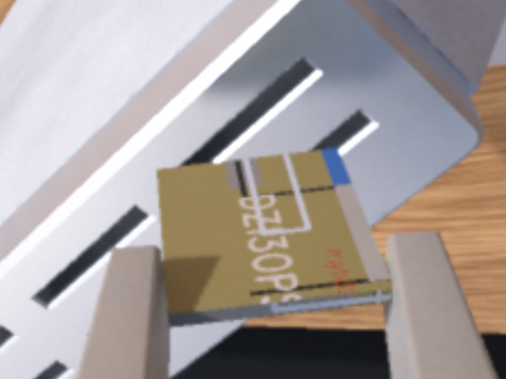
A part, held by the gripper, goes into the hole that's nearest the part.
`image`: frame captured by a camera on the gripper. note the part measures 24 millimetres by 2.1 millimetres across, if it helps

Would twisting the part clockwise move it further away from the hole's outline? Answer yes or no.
Yes
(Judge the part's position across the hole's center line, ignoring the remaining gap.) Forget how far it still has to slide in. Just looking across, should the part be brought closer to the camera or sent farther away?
farther away
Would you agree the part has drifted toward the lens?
Yes
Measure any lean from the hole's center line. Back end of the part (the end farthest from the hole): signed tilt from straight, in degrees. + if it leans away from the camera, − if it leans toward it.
-5°
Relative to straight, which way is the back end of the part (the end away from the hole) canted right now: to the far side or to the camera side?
Camera side
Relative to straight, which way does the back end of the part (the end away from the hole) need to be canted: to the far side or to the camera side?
Far side
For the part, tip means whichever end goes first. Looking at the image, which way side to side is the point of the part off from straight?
Left
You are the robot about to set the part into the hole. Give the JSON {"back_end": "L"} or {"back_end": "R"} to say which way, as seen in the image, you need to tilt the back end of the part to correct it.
{"back_end": "L"}
